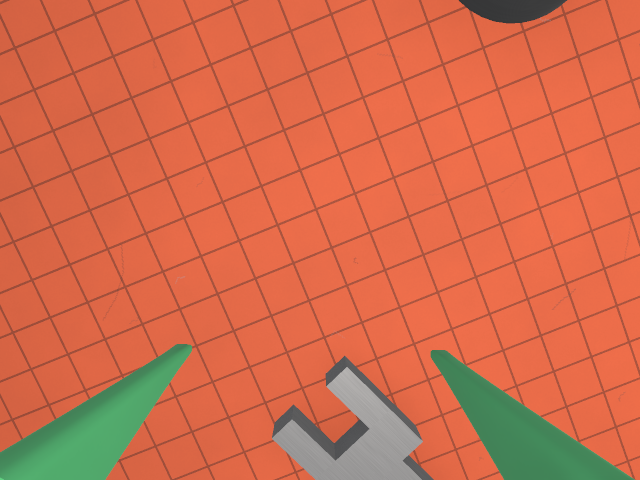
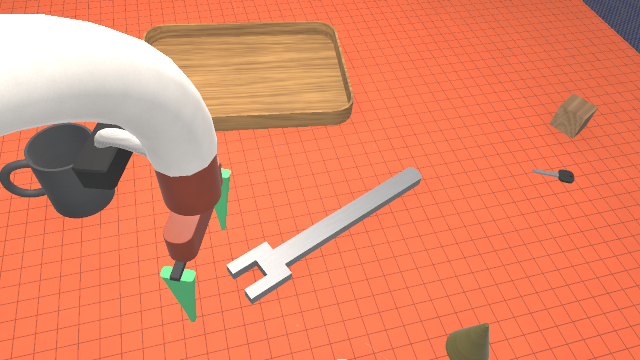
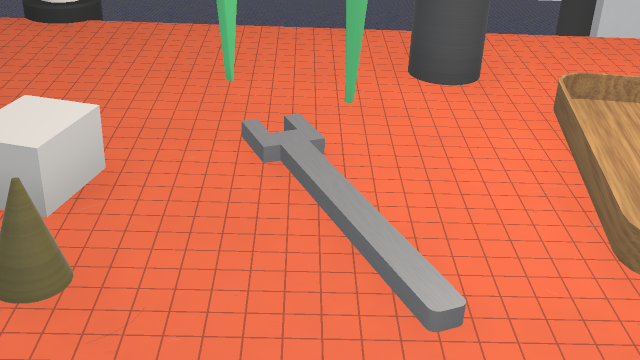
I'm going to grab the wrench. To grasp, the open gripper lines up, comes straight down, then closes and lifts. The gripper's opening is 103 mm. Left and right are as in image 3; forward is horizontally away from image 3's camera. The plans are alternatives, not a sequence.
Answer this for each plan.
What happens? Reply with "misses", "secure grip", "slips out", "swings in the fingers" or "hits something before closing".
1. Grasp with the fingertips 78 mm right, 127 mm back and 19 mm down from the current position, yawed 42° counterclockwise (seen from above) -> hits something before closing
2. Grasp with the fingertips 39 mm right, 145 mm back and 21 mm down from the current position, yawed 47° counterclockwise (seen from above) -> secure grip
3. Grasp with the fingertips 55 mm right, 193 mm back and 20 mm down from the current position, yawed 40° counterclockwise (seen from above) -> swings in the fingers
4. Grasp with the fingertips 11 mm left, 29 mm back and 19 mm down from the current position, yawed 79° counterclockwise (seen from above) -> slips out
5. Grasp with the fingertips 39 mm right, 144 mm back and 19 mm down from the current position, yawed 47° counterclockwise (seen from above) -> secure grip
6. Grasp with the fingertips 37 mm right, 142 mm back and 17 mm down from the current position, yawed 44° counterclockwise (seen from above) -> secure grip
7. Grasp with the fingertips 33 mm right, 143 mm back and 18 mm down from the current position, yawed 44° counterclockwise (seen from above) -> secure grip
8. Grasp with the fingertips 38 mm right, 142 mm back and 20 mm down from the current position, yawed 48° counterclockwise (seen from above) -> secure grip
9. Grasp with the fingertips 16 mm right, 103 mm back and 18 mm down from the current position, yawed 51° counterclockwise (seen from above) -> swings in the fingers
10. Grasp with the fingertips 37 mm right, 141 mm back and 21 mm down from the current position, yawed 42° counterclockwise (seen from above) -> secure grip
